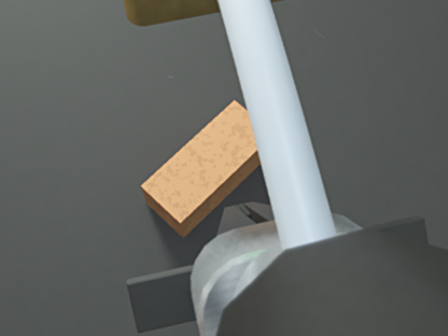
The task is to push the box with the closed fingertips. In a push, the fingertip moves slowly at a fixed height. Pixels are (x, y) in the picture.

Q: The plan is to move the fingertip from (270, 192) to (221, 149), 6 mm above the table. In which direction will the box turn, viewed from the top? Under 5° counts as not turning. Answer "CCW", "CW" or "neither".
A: CCW
